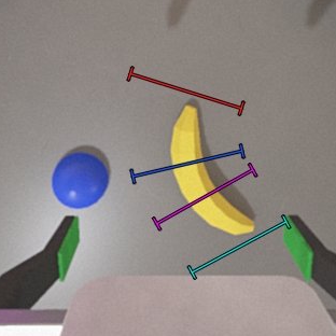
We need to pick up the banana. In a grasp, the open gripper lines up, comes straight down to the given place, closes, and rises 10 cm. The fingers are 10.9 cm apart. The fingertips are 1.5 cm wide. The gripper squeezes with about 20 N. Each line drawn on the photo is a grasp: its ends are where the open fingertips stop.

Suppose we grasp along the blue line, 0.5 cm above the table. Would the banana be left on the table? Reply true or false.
false
